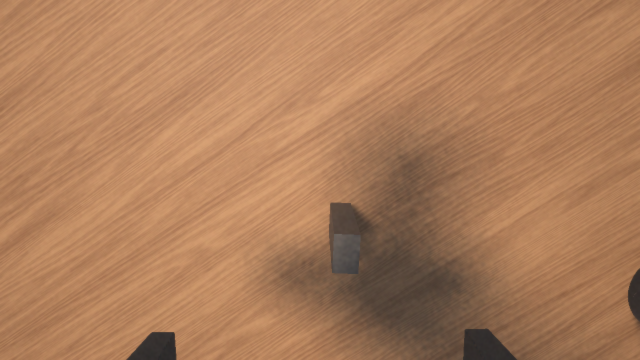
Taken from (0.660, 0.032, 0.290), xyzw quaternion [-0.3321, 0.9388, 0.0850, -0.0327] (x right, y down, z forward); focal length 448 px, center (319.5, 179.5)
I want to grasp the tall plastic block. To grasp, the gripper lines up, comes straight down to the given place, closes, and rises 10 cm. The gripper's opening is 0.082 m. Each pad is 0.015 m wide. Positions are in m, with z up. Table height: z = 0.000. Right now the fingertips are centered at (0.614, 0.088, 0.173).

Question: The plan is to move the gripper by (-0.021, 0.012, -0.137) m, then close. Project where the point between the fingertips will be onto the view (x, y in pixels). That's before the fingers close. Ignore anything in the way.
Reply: (334, 259)

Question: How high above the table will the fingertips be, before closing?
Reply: 0.036 m

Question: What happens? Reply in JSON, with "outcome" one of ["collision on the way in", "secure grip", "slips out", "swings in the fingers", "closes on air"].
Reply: {"outcome": "secure grip"}
